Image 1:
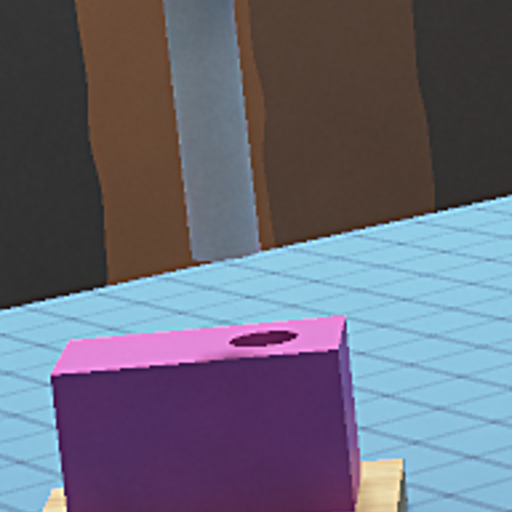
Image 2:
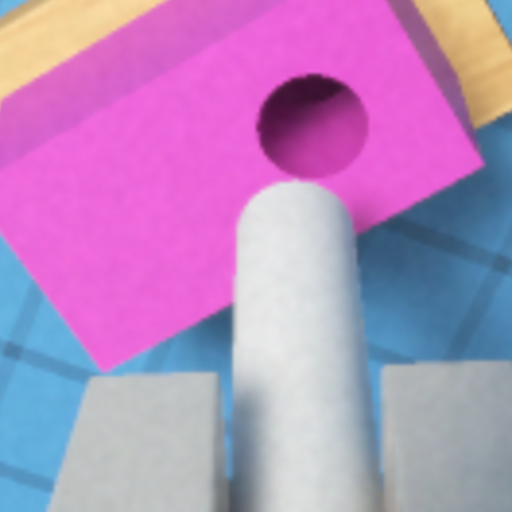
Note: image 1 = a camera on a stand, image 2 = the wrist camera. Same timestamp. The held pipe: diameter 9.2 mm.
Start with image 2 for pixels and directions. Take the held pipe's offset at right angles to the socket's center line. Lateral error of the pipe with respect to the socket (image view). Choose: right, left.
Left
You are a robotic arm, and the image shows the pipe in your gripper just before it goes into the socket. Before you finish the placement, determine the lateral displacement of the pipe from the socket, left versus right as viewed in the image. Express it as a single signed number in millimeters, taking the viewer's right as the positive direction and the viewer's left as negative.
-1.9 mm
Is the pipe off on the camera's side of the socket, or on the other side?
the other side
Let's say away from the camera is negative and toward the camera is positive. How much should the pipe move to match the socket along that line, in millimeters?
+4.0 mm
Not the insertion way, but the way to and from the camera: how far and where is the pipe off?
4.0 mm too far from the camera
